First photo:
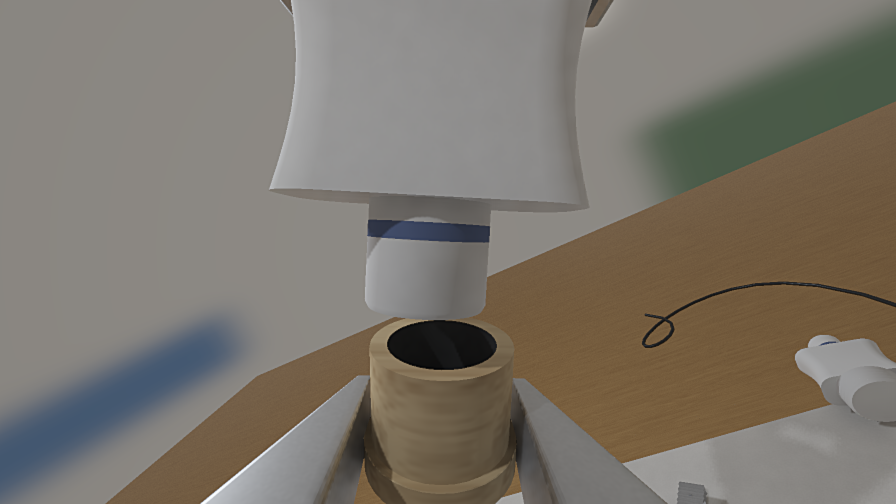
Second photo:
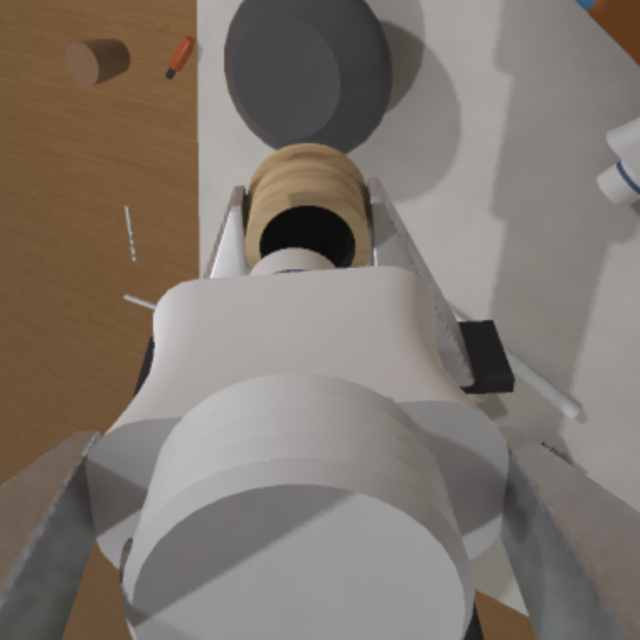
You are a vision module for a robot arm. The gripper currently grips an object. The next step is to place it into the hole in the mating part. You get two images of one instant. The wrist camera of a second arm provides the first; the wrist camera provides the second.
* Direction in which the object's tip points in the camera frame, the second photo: [0.00, -0.30, 0.95]
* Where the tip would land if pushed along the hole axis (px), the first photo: (424, 354)
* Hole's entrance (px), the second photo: (307, 248)
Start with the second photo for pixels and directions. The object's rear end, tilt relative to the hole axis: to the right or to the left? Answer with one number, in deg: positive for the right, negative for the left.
1
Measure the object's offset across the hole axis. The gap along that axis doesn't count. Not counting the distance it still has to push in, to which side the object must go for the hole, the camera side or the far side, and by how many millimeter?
To the camera side, 5.3 mm.
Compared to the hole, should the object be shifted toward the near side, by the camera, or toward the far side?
Toward the near side, 5.3 mm.
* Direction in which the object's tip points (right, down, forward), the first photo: [-0.05, 1.00, 0.04]
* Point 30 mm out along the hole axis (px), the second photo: (307, 338)
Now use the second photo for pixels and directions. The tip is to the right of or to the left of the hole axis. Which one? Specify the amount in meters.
0.0025 m left
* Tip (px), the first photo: (425, 305)
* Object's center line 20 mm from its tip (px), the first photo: (431, 187)
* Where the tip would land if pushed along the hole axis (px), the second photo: (295, 269)
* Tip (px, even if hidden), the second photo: (294, 292)
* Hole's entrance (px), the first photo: (441, 341)
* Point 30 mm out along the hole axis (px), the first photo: (444, 178)
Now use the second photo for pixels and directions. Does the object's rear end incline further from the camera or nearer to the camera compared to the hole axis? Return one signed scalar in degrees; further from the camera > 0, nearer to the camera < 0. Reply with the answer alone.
-9
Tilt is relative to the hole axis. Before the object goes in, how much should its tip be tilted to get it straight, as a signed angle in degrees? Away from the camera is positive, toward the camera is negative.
-9°
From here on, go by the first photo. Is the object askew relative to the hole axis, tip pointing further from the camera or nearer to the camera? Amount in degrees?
8° nearer
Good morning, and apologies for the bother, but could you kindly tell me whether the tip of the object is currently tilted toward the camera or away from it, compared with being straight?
Toward
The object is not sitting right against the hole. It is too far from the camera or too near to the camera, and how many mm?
Too near to the camera, by 4.9 mm.
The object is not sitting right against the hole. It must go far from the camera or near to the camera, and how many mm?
Far from the camera, by 4.9 mm.
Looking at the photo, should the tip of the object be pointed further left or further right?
It should be pointed further right.
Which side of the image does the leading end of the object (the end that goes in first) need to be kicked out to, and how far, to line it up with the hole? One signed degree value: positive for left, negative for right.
-2°
